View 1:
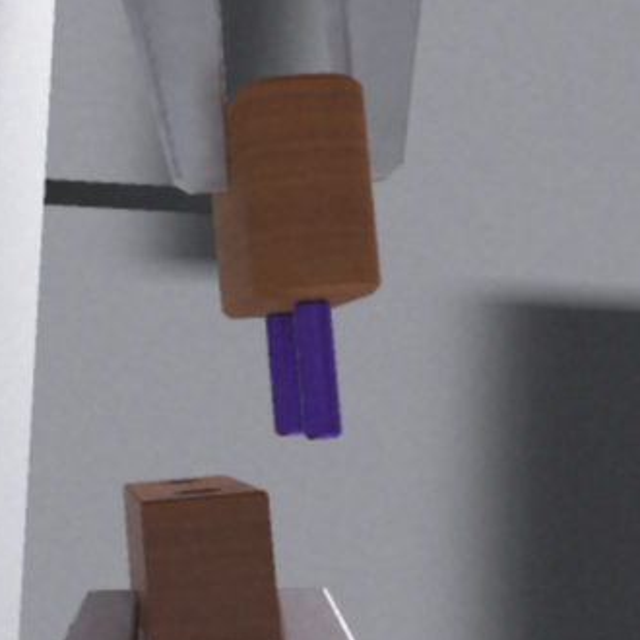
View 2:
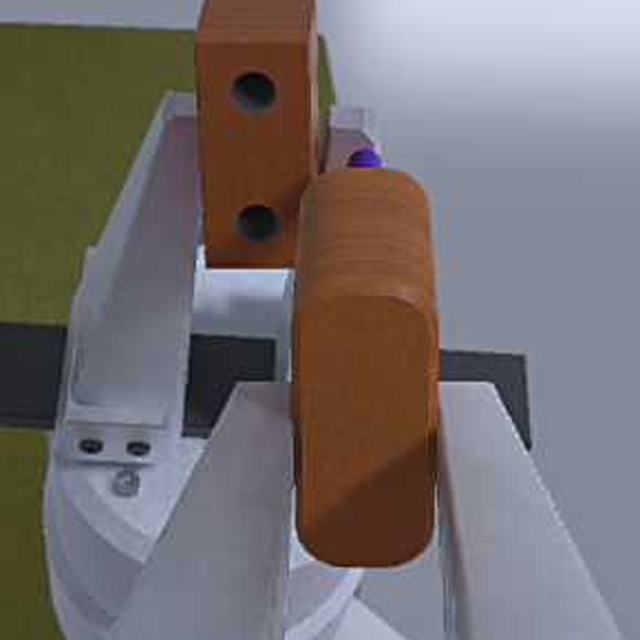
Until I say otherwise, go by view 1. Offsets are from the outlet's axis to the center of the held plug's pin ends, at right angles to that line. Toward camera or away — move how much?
5.0 mm away from the camera.

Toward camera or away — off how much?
5.0 mm toward the camera.

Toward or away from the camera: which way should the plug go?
Away from the camera

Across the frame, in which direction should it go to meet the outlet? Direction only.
left

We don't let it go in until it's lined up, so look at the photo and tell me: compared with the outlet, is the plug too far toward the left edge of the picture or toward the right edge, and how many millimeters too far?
Toward the right edge, 14.8 mm
